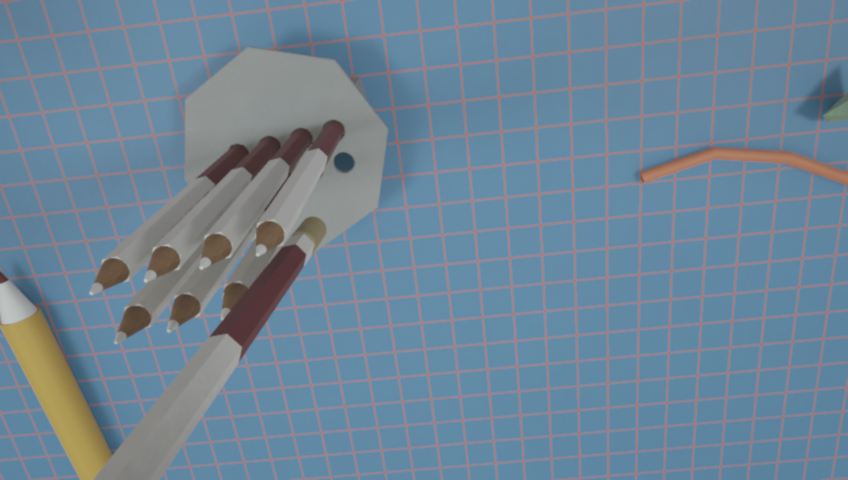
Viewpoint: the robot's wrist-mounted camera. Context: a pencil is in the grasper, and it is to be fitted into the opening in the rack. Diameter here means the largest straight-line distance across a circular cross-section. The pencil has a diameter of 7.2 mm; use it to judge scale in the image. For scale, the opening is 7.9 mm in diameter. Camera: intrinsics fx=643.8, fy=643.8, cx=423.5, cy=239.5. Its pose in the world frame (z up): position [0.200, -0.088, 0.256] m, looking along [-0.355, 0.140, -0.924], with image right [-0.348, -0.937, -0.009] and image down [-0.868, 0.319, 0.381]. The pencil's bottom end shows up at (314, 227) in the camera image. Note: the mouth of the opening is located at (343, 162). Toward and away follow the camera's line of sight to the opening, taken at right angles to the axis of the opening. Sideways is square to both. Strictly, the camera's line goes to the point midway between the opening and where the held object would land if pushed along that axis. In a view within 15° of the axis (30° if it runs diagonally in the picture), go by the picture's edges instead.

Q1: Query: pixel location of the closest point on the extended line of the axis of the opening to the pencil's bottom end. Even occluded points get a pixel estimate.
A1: (314, 225)

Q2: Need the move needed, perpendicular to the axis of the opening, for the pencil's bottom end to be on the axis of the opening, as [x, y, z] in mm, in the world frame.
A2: [0.6, -0.3, 0.0]

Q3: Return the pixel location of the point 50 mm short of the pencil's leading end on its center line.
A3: (252, 311)

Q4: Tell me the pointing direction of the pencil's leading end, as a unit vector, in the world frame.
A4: [-0.05, -0.08, -1.00]

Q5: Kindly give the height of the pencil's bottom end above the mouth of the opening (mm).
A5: 63.8 mm

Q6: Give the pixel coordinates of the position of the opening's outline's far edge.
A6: (339, 172)

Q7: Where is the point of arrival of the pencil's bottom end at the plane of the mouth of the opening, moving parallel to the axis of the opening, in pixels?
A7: (343, 164)

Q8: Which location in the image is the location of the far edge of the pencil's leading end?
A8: (311, 235)

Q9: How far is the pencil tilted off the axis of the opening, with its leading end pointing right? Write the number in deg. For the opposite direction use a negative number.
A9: 5

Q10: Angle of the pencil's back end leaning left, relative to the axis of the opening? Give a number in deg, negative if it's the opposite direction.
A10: 5

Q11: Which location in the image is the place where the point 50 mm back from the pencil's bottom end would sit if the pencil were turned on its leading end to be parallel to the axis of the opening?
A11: (274, 316)

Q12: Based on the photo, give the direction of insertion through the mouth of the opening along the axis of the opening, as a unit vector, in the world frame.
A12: [0.00, 0.00, -1.00]

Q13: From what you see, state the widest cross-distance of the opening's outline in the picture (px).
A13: 22 px

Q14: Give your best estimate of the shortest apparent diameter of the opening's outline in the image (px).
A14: 20 px

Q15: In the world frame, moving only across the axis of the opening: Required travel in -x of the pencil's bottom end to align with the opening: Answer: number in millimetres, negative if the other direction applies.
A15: -0.6

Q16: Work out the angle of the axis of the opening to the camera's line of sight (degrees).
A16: 17 degrees

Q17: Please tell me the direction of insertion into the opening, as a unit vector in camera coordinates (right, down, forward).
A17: [0.01, -0.38, 0.92]
